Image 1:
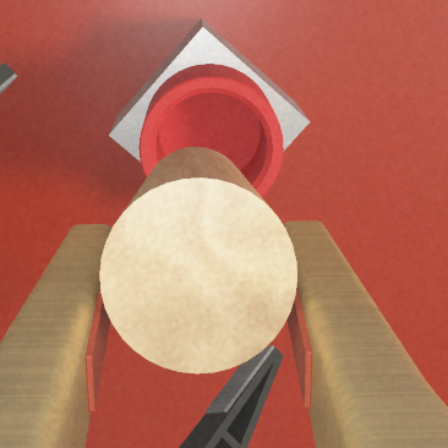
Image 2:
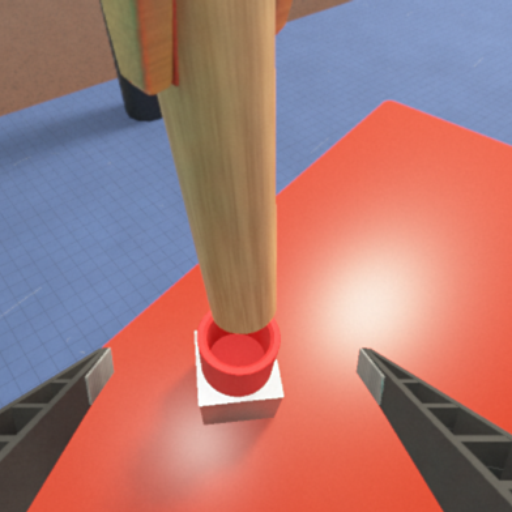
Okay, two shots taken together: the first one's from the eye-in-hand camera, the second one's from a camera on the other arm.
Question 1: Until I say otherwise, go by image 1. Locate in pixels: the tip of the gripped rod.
(195, 197)

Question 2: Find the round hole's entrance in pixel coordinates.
(211, 148)

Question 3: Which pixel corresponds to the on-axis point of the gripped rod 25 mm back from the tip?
(195, 209)

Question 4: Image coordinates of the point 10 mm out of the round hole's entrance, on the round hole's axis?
(212, 157)

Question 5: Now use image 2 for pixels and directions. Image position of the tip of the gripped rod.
(243, 306)

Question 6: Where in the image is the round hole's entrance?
(238, 335)

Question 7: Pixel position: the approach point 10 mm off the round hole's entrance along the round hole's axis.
(239, 323)

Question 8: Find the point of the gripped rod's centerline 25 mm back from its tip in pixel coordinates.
(236, 252)

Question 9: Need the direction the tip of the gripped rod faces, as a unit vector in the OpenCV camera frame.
[0.10, 0.61, 0.79]

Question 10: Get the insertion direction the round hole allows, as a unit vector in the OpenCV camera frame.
[-0.02, 0.52, 0.85]

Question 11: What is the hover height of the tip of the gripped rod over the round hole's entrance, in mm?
32.1

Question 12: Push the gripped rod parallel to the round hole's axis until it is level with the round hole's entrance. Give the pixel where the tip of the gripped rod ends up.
(240, 348)

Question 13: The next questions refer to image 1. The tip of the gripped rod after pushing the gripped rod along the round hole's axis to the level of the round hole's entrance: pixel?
(194, 166)

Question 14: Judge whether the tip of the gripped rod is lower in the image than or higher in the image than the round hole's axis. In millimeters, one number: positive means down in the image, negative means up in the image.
4.5

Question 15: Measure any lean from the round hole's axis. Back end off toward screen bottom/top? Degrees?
Toward screen top, 9°

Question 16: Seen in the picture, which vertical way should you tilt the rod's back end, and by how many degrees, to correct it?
Down, 9°

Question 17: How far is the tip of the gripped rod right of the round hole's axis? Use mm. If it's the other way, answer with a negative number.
-4.3
